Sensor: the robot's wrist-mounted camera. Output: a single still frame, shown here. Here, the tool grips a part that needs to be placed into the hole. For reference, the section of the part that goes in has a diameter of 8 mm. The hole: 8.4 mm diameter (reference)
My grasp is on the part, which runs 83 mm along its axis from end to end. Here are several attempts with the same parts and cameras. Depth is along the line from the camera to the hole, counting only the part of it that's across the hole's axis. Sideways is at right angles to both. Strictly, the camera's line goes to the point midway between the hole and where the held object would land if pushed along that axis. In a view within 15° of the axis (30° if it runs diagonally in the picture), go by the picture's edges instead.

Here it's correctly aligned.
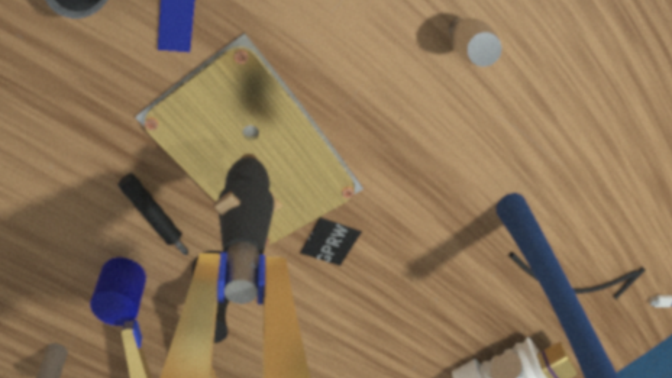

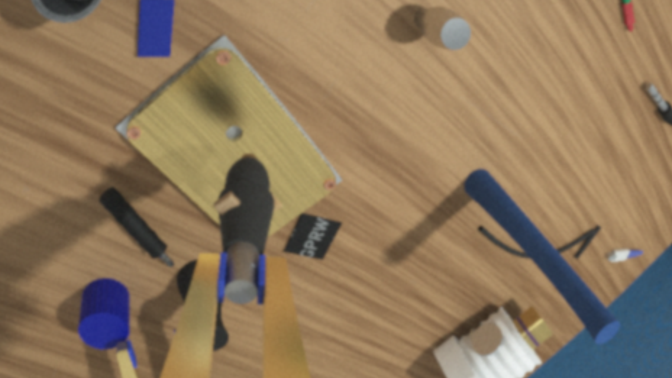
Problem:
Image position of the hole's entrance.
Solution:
(234, 133)

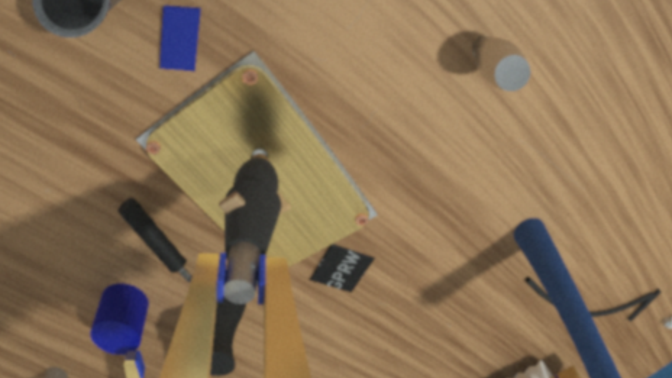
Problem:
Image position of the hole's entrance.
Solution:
(259, 157)

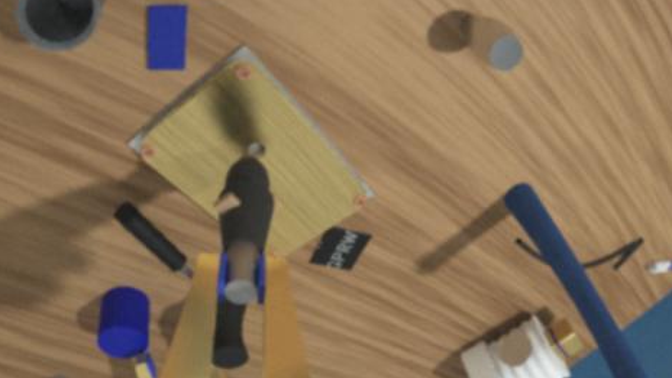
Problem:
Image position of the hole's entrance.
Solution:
(256, 151)

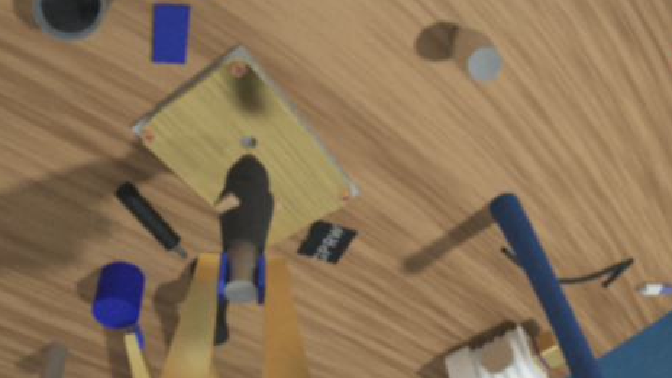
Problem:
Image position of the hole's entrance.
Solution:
(248, 143)

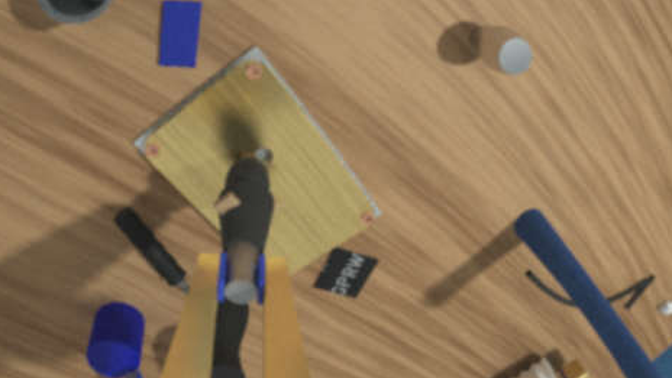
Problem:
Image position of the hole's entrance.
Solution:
(263, 156)

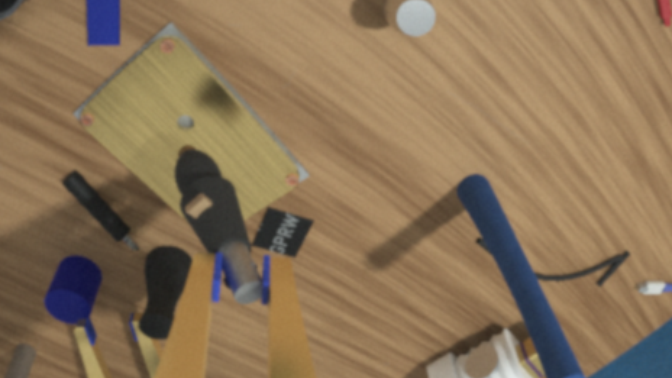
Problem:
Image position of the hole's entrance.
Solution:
(185, 123)
